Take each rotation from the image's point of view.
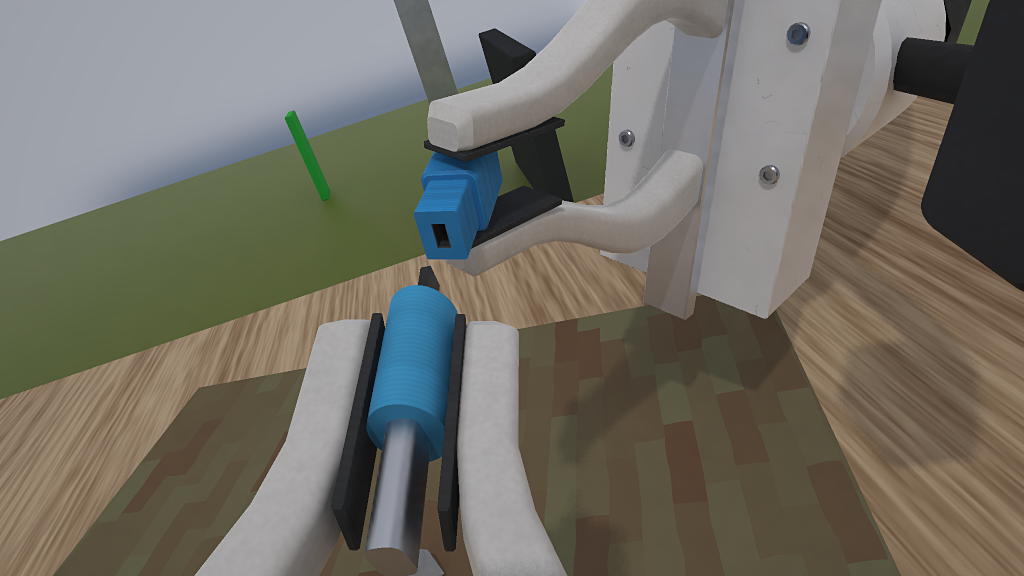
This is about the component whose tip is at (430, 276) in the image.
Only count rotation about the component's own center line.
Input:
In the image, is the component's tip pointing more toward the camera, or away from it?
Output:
away
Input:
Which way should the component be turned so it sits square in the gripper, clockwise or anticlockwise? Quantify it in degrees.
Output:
15° clockwise
